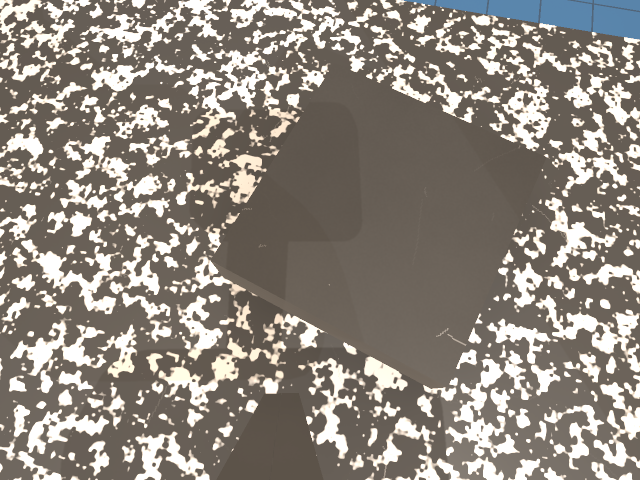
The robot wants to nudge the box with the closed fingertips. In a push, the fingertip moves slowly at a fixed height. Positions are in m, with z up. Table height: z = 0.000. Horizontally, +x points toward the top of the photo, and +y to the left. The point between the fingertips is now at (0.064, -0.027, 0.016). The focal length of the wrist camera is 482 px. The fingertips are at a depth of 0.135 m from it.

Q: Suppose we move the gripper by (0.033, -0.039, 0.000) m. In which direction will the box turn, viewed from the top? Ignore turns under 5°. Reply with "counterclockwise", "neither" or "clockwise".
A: counterclockwise

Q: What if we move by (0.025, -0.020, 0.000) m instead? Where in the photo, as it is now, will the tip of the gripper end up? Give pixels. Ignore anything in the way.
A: (353, 316)
